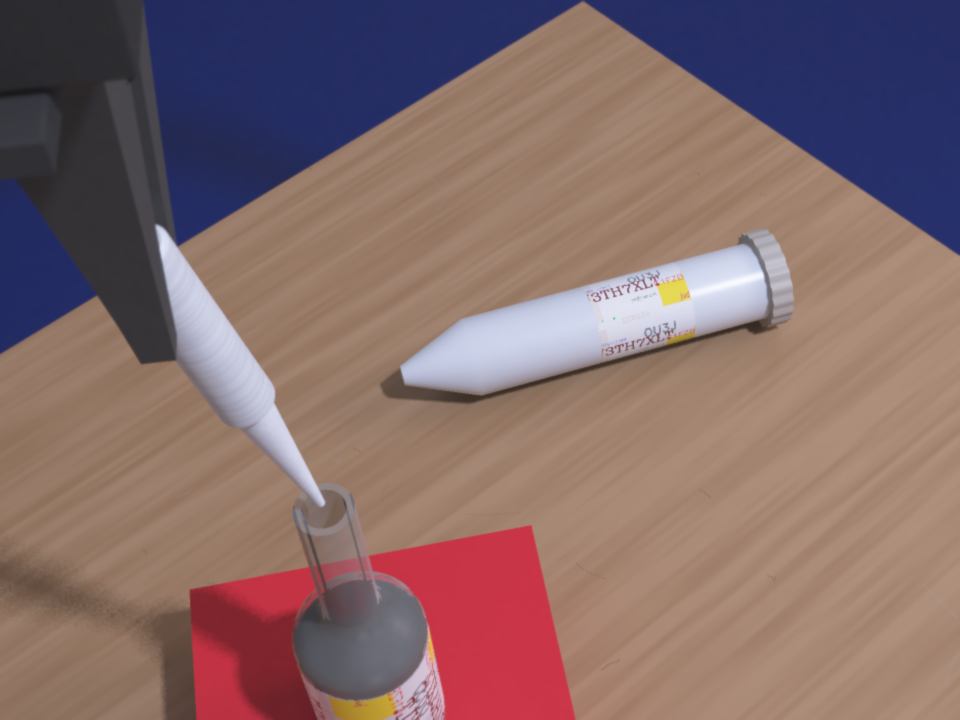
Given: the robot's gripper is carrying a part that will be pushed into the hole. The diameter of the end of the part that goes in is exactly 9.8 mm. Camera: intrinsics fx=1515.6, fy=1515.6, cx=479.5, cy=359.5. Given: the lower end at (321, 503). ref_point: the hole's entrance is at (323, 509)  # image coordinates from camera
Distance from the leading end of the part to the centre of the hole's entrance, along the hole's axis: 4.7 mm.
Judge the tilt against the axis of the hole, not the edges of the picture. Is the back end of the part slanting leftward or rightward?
It slants leftward.
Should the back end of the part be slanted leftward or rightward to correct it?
It should be slanted rightward.
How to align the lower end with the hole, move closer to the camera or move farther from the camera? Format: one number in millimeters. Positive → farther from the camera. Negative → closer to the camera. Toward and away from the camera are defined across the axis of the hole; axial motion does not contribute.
1
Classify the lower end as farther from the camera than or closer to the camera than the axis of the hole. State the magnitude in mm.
Closer, 1 mm
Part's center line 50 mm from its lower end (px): (234, 385)
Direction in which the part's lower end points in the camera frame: [0.27, 0.56, 0.78]
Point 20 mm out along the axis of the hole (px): (309, 460)
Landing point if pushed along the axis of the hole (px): (324, 514)
